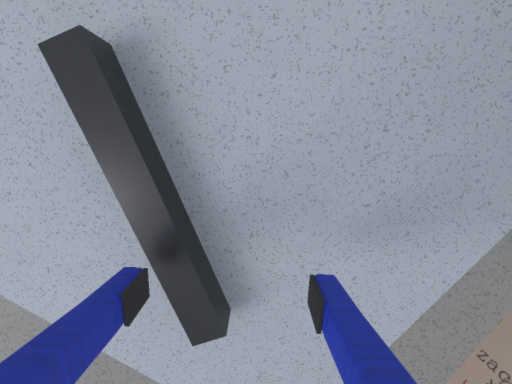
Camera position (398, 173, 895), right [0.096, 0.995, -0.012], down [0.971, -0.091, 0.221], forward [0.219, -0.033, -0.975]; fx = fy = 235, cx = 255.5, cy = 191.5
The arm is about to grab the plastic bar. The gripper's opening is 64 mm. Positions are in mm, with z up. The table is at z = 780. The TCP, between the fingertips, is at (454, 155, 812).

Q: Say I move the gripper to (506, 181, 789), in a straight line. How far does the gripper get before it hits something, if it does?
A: About 37 mm
